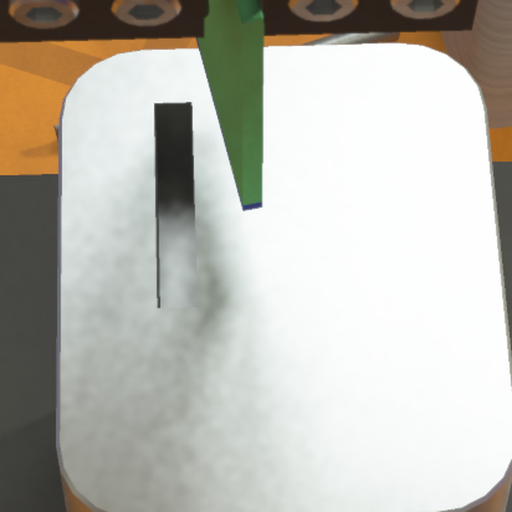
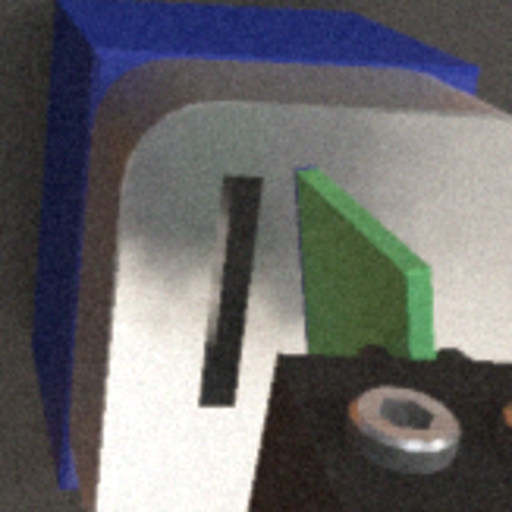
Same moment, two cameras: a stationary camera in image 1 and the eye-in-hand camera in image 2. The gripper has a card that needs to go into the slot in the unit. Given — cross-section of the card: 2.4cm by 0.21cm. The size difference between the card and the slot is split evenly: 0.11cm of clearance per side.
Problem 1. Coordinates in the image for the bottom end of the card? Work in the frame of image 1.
(227, 116)

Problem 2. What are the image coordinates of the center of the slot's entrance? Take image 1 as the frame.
(175, 202)

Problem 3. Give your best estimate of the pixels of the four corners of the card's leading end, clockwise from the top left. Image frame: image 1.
(192, 28), (211, 25), (262, 208), (242, 212)

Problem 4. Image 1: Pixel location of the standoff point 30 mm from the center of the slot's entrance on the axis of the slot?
(166, 33)

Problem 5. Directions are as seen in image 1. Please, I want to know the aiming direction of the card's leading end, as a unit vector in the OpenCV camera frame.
[0.00, 0.49, 0.87]

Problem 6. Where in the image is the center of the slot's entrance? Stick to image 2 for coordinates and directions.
(229, 295)

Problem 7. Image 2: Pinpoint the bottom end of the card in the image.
(311, 283)

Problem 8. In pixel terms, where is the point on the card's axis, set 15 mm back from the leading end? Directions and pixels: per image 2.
(357, 337)

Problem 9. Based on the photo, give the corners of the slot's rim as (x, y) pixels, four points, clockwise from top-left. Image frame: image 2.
(223, 175), (263, 176), (235, 408), (197, 407)

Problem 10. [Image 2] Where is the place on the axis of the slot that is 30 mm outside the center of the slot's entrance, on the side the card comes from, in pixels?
(304, 412)

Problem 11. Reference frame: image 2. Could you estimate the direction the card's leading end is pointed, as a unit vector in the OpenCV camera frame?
[-0.03, -0.31, 0.95]

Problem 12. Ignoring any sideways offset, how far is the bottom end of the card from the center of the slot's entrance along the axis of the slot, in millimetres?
9.1 mm

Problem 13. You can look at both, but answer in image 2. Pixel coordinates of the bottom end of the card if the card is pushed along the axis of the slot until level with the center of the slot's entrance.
(288, 255)

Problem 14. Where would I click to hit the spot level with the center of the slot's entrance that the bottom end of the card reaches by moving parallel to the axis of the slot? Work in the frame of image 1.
(227, 164)

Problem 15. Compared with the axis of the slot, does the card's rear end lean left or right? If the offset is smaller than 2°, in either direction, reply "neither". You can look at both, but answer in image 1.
neither

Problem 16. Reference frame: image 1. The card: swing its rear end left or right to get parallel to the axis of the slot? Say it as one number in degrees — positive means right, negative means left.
0

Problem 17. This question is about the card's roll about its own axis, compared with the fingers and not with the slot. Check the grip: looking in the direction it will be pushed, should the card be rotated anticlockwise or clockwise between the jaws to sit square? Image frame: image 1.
It should be rotated clockwise between the jaws.

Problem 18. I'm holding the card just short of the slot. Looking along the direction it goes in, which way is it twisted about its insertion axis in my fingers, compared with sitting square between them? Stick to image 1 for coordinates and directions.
Counterclockwise

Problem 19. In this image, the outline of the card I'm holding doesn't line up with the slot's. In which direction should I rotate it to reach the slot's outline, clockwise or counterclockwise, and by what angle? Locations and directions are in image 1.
Clockwise, 11°.

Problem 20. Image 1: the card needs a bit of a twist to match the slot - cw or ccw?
cw

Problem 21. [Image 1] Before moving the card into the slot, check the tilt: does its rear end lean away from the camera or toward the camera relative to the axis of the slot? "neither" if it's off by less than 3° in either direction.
neither

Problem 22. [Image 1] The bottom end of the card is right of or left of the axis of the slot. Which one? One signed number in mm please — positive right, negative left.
5.8

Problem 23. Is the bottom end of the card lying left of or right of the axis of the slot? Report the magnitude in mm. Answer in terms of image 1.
Right, 5.8 mm

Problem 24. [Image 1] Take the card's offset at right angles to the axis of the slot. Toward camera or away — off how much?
4.7 mm away from the camera.

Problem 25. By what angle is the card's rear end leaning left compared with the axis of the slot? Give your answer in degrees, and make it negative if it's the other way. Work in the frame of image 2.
0

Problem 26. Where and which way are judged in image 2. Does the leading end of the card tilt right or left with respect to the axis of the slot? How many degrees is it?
0°

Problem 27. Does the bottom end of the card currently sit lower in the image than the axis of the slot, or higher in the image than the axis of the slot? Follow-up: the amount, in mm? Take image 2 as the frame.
Higher, 4.4 mm

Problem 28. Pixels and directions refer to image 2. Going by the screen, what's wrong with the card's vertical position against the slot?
It's high

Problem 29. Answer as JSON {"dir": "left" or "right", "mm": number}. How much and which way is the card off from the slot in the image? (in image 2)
{"dir": "right", "mm": 6.0}

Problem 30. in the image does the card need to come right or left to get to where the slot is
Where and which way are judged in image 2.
left
